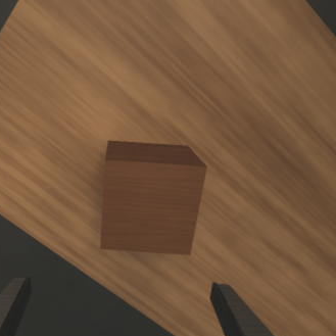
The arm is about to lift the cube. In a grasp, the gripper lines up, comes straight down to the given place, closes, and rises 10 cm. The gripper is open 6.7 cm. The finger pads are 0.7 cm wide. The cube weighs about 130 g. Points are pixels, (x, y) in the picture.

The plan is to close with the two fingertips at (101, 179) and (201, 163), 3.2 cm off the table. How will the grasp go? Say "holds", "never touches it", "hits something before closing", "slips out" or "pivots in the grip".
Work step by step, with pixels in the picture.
Way in: clear.
The fingers overlap it by 2.8 cm from their tips.
Width at the pads: 6.2 cm
Once gripped, the pads press on it about 15° from head-on.
Weight: about 130 g
Center of mass: (146, 194), 1.7 cm horizontally from the middle of where it's gripped
The pads can hold that.
Answer: holds
